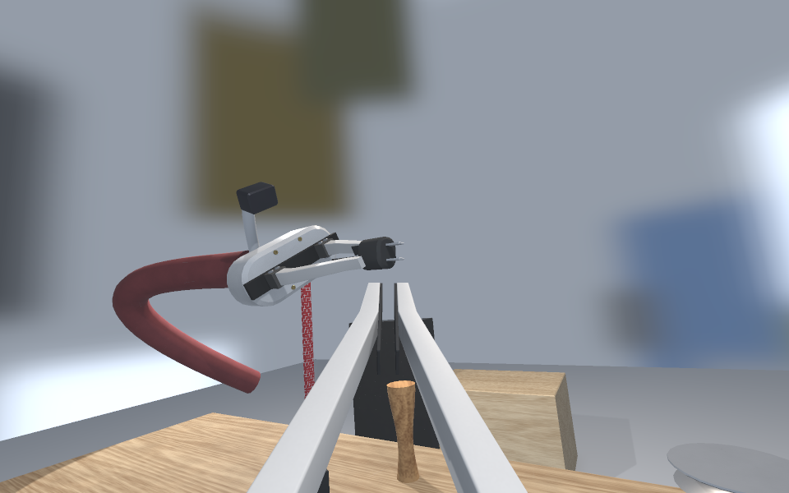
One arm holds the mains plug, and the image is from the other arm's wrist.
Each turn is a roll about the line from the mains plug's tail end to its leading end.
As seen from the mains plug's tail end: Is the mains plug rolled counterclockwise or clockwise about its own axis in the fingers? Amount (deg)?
counterclockwise, 29°
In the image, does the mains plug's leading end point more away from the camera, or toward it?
toward
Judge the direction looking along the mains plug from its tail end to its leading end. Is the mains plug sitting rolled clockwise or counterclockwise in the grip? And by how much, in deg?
counterclockwise, 29°
